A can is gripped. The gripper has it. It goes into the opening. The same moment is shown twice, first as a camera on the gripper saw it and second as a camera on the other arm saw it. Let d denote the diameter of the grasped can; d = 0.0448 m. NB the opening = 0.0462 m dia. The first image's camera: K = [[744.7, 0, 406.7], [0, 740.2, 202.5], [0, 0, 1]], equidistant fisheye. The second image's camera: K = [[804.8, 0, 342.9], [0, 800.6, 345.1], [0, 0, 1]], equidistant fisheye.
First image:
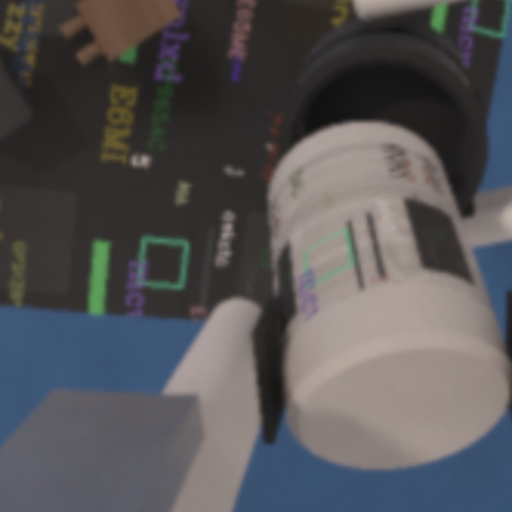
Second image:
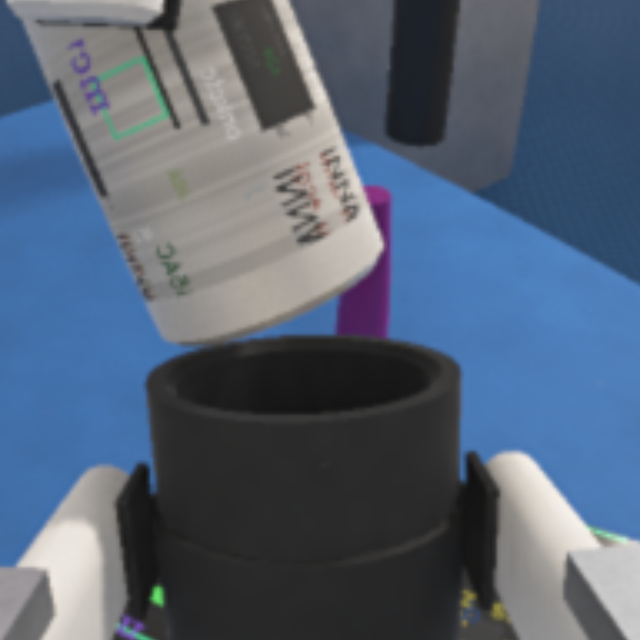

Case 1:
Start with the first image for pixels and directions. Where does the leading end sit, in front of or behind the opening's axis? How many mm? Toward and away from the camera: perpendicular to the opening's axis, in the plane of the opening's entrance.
behind, 7 mm
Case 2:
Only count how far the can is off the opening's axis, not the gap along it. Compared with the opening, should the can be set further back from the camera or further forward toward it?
Further forward
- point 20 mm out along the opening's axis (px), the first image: x=382, y=175
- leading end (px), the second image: x=274, y=294
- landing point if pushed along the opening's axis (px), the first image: x=358, y=174
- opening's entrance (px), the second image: x=303, y=370
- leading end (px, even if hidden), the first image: x=356, y=190
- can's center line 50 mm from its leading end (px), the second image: x=169, y=46
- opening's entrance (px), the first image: x=383, y=150
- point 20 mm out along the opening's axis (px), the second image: x=299, y=260
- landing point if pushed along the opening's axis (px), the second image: x=276, y=359
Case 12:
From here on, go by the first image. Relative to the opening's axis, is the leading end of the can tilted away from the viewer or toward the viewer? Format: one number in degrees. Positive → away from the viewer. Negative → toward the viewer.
-17
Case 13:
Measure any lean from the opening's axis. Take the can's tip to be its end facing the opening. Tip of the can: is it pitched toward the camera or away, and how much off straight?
Toward, 17°
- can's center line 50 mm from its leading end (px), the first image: x=388, y=341
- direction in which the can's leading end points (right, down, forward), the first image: [-0.18, -0.64, 0.75]
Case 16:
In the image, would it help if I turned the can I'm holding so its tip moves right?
Yes
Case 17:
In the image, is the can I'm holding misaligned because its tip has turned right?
No
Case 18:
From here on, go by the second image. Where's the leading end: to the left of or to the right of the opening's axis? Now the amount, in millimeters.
left, 5 mm
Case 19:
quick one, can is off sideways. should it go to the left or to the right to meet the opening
to the right
